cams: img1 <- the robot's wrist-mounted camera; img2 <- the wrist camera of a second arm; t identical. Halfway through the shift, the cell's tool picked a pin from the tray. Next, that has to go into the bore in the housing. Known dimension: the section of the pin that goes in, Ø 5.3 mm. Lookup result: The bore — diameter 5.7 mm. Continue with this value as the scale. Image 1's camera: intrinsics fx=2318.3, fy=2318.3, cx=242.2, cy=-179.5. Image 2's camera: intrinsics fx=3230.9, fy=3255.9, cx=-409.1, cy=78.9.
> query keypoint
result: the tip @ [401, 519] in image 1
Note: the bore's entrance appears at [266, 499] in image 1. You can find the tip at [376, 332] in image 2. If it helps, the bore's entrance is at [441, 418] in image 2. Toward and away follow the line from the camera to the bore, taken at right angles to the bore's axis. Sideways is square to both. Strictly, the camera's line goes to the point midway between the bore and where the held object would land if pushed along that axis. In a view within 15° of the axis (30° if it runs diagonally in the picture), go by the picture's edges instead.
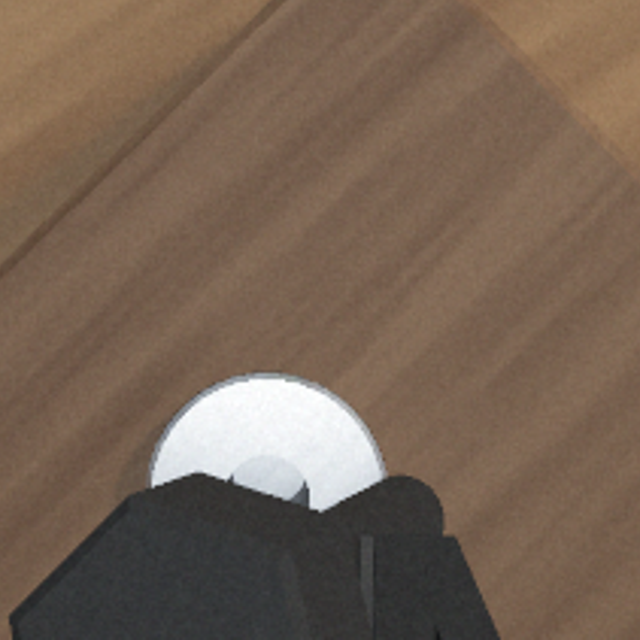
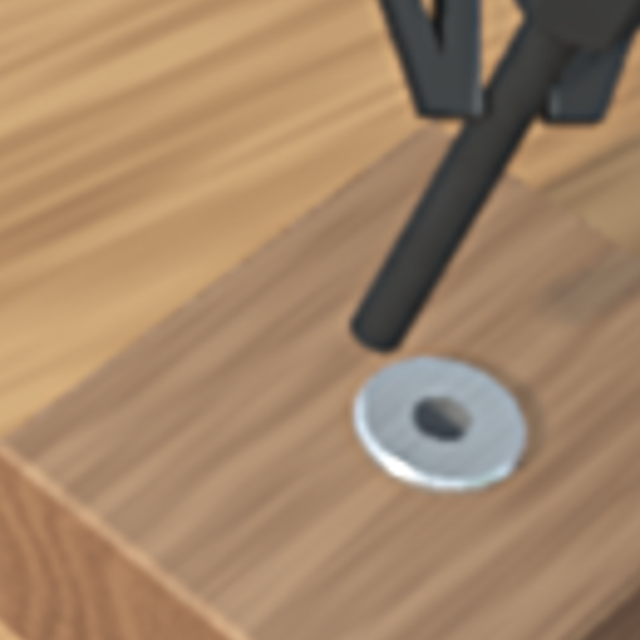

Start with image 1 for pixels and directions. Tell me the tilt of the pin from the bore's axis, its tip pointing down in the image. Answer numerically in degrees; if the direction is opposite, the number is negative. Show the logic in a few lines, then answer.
Tip at [401, 519]
30 mm back along its center line: [301, 585]
If it were straight, that would be at [431, 597]
The difference has a component of 10.3 px up in the image
At about 21.64 px/mm, that's 10.3 / 21.64 = 0.5 mm
Its tail end leans asin(0.5 / 30) = 1° that way, so its tip points down in the image
So: 1
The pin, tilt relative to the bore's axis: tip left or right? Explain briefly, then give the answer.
Tip at [401, 519]
30 mm back along its center line: [301, 585]
If it were straight, that would be at [431, 597]
The difference has a component of 129.3 px left
At about 20.78 px/mm, that's 129.3 / 20.78 = 6.2 mm
Its tail end leans asin(6.2 / 30) = 12° that way, so its tip points right
So: right
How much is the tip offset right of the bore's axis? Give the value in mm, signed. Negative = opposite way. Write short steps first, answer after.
Tip at [401, 519], bore at [266, 499]
Gap along the axis ≈ 12.1 mm
Pushed straight in, it lands at [392, 496]
Its miss has a component of 126.0 px right
Scale that way ≈ 15.18 px/mm
Offset = 126.0 / 15.18 = 8.3 mm
So: 8.3
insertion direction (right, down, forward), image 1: [0.02, 0.17, 0.98]
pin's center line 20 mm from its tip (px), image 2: [459, 189]
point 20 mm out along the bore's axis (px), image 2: [481, 276]
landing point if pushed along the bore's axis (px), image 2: [355, 416]
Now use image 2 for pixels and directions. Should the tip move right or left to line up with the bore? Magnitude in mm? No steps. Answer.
7.8 mm right
